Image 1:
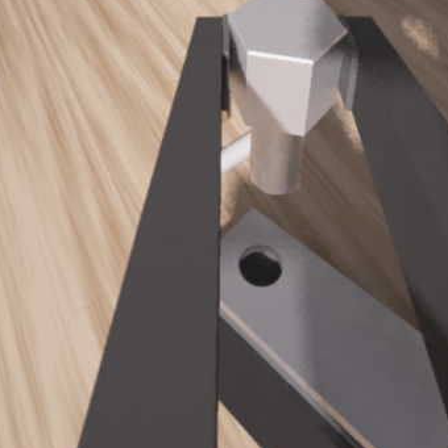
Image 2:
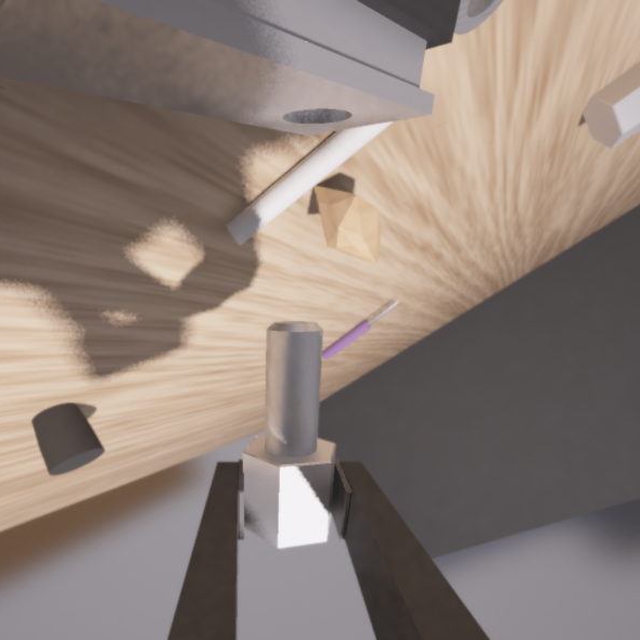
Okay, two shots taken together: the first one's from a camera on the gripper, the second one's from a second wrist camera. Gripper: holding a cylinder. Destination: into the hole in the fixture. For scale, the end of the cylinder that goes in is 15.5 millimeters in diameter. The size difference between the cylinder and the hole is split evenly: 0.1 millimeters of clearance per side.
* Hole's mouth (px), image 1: (260, 265)
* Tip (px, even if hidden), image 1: (274, 174)
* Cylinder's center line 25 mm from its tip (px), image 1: (278, 121)
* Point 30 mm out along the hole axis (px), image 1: (263, 203)
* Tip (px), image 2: (294, 322)
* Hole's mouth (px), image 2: (317, 116)
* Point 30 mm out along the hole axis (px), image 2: (307, 257)
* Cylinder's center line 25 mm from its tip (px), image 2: (291, 410)
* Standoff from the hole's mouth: 4.62 cm
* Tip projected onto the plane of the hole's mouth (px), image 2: (307, 113)
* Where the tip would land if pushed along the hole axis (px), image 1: (269, 274)
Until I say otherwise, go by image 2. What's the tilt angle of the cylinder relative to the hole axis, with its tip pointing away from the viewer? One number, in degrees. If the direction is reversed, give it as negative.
+10.0
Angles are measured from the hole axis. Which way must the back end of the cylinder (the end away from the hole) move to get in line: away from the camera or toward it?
Away from the camera
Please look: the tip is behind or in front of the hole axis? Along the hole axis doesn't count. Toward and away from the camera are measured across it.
In front
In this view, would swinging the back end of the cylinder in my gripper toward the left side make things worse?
No
